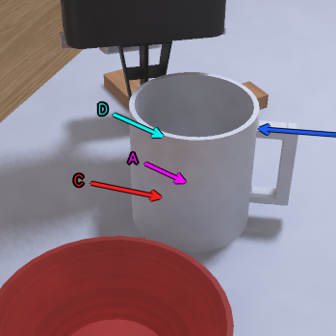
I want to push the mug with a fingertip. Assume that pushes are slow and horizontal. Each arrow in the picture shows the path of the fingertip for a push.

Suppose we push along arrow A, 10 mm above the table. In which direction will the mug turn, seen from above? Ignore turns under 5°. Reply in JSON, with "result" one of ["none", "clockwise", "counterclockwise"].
{"result": "clockwise"}
